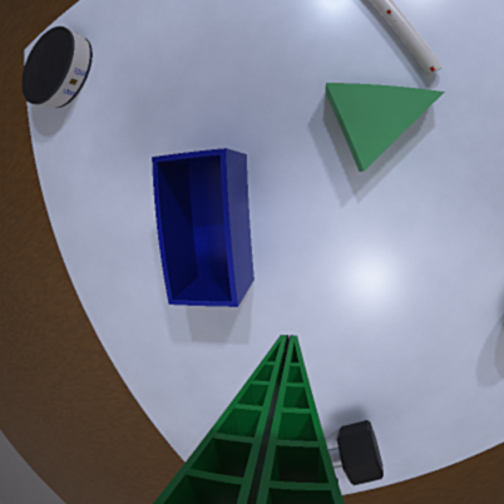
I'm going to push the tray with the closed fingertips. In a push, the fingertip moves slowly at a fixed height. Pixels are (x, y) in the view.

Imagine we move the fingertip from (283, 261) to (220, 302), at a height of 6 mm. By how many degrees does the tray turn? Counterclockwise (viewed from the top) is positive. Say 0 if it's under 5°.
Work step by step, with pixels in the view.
In the view, it goes mostly left.
The center of mass is at (208, 224). Projected to the push's height, it's at (216, 221).
The push's line passes below the center of mass.
Pushing left, below the center of mass, turns it clockwise.
Answer: -29
